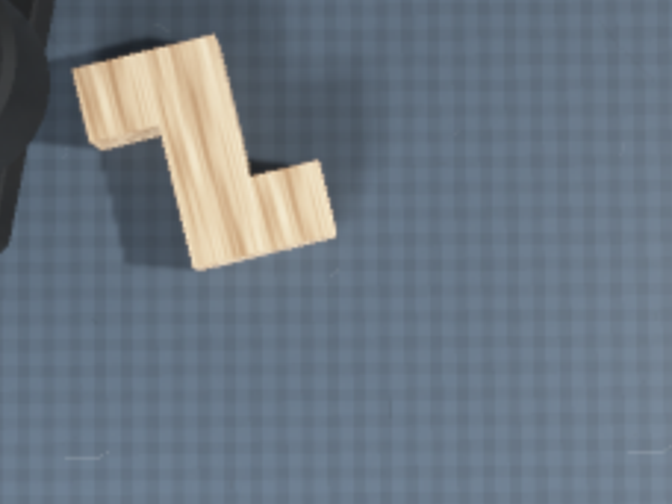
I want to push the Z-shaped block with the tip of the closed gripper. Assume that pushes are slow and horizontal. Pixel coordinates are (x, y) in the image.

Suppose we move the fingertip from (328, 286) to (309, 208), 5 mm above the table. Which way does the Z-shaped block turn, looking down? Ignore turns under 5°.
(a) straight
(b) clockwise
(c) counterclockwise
c
